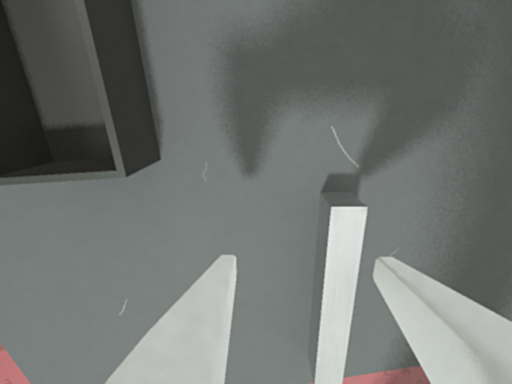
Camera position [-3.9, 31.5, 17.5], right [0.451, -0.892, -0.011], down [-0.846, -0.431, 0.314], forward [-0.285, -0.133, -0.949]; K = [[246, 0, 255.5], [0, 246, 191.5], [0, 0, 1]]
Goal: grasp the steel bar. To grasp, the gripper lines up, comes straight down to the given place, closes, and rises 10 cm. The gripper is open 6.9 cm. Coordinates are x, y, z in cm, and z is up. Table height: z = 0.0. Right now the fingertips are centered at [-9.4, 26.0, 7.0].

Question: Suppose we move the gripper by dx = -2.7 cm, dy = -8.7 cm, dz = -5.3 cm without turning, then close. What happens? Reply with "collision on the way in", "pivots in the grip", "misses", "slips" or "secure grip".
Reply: collision on the way in
